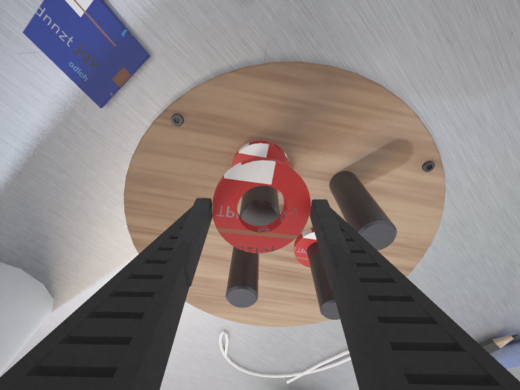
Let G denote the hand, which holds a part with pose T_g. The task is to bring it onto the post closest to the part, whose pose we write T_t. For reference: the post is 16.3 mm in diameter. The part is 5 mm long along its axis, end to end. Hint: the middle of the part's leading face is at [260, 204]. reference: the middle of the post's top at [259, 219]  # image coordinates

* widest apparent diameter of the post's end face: 36 px
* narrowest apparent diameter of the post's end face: 29 px
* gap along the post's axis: 6.2 mm
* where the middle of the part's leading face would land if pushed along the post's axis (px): [260, 195]
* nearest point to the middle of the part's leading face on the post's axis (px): [259, 228]
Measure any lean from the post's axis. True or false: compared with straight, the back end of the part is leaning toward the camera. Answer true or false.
true
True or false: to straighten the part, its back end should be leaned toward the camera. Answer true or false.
false
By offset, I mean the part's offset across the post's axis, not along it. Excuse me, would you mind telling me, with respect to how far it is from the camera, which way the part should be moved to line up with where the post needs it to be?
Farther from the camera
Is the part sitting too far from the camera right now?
No
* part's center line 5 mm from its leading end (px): [262, 209]
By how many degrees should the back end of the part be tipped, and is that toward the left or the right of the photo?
8°, toward the left.
